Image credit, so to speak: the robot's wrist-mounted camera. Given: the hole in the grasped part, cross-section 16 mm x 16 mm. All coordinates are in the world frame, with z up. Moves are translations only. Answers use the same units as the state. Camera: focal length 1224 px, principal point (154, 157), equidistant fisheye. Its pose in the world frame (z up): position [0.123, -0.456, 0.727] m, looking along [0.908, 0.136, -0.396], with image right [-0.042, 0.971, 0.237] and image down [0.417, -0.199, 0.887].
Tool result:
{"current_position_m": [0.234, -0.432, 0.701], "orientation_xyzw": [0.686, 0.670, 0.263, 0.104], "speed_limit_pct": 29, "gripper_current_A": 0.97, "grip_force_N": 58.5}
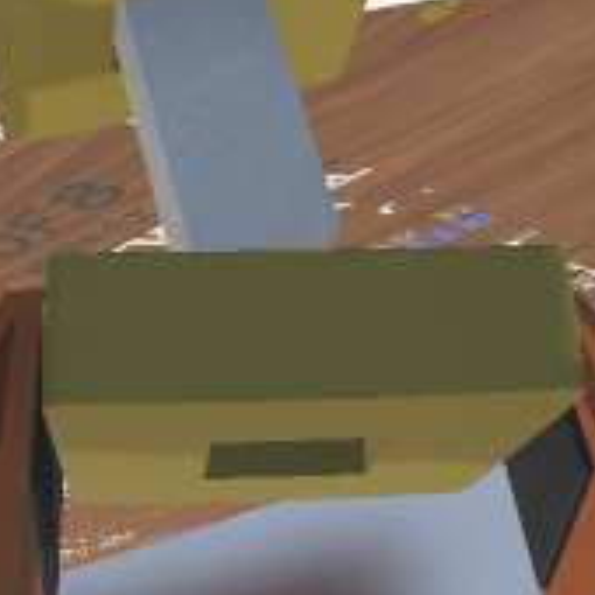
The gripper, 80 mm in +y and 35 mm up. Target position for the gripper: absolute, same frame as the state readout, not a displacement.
[0.234, -0.352, 0.736]
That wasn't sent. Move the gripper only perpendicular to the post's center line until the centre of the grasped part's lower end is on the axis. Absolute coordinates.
[0.237, -0.432, 0.701]
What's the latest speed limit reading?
29%
